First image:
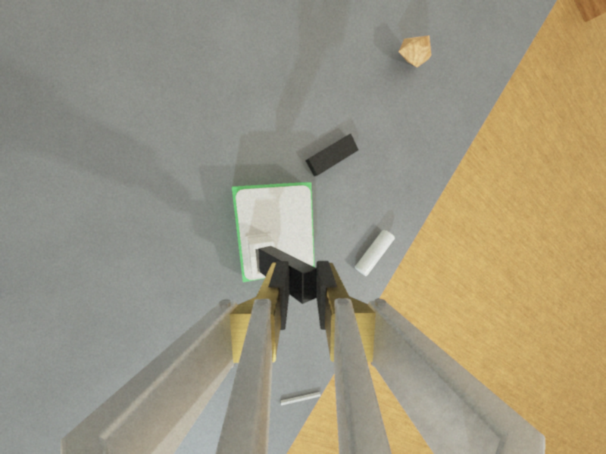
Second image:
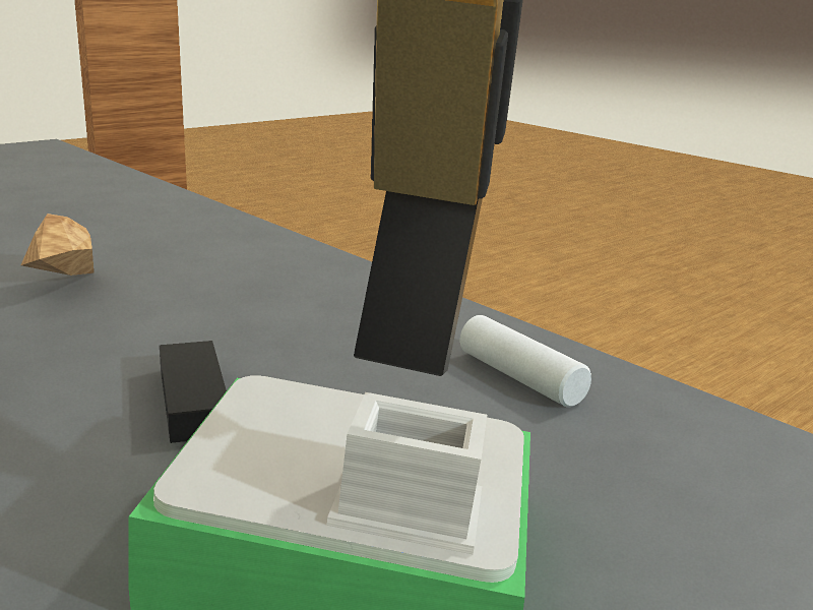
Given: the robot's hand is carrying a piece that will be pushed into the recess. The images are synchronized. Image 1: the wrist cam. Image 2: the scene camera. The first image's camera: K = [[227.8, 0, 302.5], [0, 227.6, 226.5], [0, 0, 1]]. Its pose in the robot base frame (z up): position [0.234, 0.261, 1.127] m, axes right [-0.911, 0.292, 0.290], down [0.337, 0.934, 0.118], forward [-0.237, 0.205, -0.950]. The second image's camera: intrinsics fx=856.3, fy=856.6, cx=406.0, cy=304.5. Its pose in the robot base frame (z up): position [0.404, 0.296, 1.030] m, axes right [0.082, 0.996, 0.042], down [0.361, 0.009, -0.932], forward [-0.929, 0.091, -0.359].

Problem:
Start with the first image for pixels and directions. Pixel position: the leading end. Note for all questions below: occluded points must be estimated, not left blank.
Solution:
(265, 258)
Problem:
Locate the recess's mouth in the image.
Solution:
(263, 260)
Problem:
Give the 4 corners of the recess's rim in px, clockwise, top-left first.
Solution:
(255, 249), (269, 247), (271, 270), (257, 272)
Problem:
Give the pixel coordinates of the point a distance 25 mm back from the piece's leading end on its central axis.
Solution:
(281, 268)
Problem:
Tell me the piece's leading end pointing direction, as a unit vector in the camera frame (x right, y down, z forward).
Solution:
[-0.60, -0.18, 0.78]
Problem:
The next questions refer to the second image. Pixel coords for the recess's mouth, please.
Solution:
(420, 423)
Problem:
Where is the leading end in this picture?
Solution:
(401, 365)
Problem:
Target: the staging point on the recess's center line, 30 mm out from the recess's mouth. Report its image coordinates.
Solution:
(437, 306)
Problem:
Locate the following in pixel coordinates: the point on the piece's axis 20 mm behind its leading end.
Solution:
(418, 279)
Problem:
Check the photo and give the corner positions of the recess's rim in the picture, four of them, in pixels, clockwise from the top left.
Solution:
(379, 403), (467, 419), (463, 445), (369, 428)
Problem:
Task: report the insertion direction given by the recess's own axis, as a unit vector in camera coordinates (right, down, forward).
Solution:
[-0.12, 0.92, 0.37]
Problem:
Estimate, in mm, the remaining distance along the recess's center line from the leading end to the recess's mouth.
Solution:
14 mm
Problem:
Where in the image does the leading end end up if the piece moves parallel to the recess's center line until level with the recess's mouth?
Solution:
(393, 419)
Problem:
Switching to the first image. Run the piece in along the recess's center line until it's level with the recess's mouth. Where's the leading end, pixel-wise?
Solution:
(262, 253)
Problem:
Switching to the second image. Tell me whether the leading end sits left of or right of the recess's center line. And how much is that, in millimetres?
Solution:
6 mm left
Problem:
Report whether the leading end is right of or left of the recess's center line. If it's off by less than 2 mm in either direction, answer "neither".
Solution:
Left
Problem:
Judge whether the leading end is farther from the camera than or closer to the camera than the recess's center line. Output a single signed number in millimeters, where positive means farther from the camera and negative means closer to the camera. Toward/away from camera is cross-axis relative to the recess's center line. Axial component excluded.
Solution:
0
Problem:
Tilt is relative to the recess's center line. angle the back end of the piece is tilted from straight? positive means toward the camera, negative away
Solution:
-19°
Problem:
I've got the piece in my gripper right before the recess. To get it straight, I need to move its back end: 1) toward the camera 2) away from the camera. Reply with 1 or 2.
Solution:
1
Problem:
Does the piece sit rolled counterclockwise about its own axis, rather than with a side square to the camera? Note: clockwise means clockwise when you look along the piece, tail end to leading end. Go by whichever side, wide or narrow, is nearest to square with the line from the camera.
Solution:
No
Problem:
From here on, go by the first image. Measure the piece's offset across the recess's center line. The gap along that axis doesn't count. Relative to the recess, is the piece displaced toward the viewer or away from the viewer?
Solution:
Toward the viewer
